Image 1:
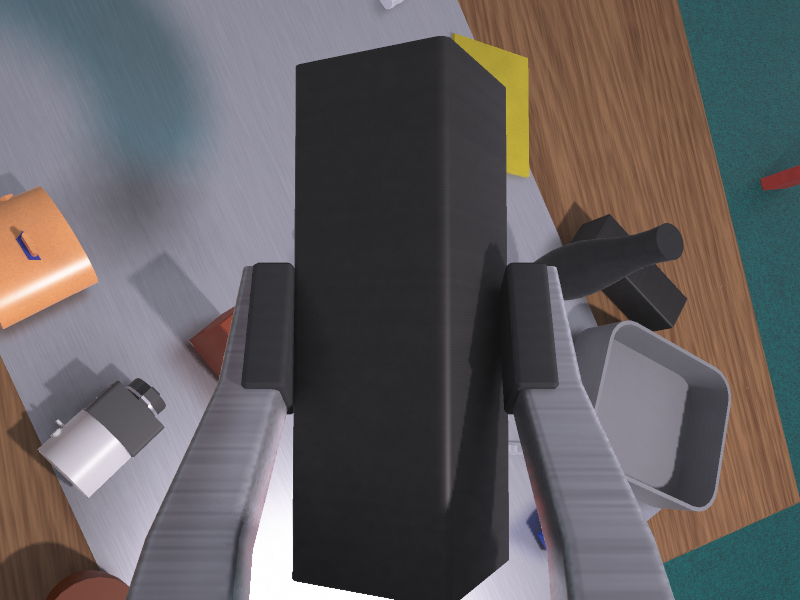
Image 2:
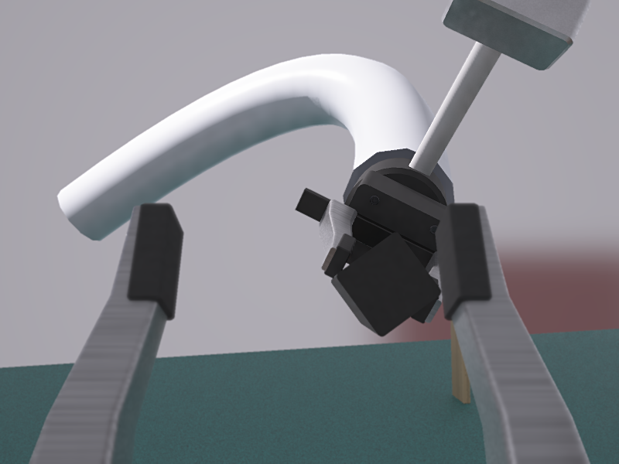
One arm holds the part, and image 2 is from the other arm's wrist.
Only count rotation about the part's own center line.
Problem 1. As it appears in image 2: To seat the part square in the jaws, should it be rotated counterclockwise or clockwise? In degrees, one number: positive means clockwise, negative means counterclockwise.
-27.3

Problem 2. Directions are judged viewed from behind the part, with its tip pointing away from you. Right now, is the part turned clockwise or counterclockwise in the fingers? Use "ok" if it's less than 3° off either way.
counterclockwise
